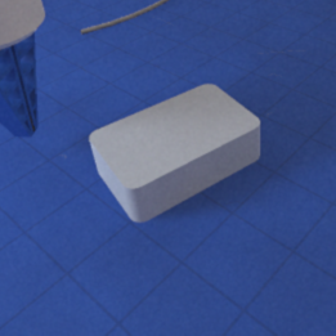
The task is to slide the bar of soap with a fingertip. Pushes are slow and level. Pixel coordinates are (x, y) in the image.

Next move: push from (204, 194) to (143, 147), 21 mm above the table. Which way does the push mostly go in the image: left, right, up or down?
left

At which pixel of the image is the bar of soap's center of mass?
(177, 145)

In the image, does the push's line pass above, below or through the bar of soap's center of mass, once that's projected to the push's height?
Below it

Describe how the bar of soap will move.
It slides, and turns clockwise by about 35° (seen from above).
